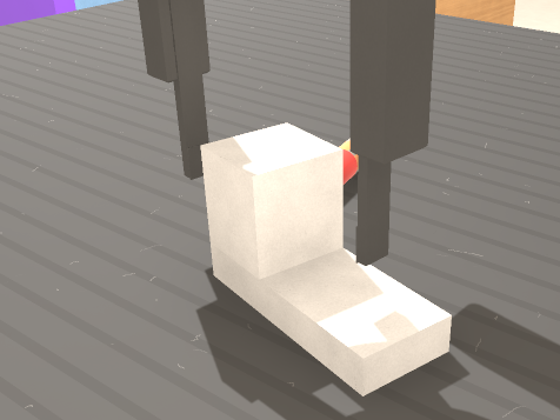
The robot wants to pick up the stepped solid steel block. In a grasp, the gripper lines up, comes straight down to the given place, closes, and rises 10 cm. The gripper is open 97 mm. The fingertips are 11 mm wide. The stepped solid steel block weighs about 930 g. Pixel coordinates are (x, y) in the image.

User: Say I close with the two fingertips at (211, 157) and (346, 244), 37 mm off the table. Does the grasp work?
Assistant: Yes.
